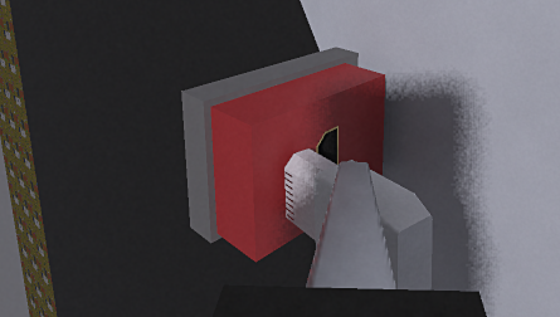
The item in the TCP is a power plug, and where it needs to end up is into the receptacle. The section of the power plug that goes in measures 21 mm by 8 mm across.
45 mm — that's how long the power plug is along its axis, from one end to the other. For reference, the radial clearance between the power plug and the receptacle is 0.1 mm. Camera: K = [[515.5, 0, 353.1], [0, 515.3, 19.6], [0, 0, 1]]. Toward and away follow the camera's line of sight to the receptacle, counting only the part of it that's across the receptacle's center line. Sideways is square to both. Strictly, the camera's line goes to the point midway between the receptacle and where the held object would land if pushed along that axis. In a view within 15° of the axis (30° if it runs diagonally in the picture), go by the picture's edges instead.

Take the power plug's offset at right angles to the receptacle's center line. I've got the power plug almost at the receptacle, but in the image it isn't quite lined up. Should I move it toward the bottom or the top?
top
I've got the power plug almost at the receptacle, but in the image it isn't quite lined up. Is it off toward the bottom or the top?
bottom
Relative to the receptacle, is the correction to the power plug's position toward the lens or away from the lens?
Away from the lens
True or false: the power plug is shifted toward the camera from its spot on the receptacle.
True
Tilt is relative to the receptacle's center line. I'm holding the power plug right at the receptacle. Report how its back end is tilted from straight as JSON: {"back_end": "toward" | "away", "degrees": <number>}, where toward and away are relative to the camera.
{"back_end": "toward", "degrees": 8}
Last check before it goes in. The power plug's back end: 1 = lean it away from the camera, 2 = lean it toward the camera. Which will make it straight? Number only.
1
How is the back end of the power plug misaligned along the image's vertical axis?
Tilted down
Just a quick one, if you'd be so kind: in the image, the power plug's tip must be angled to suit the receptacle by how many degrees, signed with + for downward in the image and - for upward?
+3°
